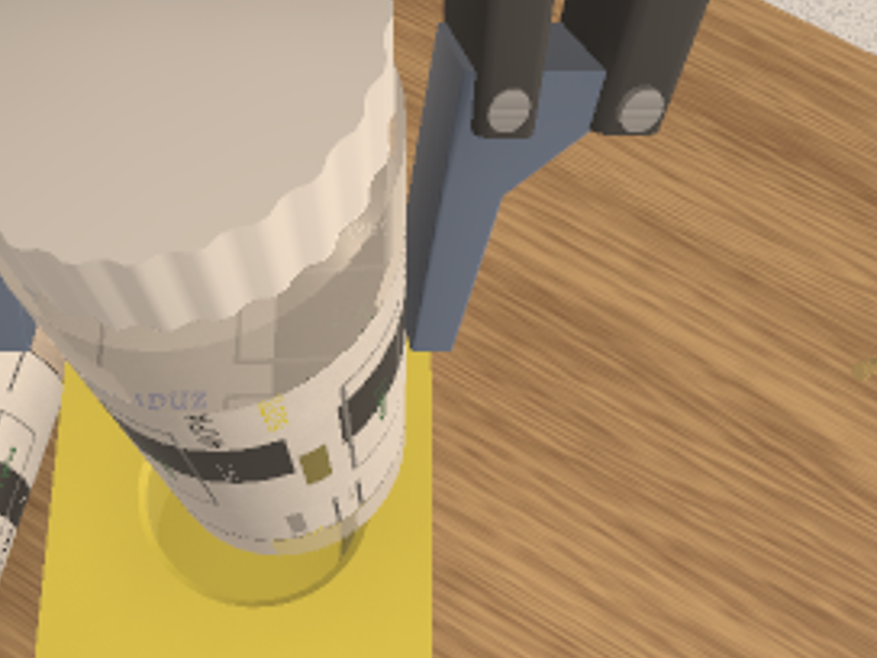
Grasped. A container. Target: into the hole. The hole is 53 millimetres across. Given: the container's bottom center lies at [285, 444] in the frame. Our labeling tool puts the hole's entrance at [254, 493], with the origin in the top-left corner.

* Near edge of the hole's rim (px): [237, 597]
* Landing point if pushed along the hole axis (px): [277, 484]

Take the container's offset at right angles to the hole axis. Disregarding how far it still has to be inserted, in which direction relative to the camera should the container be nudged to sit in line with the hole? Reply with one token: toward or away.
toward

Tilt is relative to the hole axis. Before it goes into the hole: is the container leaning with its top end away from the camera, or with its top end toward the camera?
toward

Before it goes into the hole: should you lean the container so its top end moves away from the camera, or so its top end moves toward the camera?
away

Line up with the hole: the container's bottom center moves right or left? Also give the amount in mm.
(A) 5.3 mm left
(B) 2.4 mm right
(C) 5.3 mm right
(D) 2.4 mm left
A

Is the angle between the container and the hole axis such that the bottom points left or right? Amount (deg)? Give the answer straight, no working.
Right, 12°

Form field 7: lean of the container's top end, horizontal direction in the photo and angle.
Left, 12°
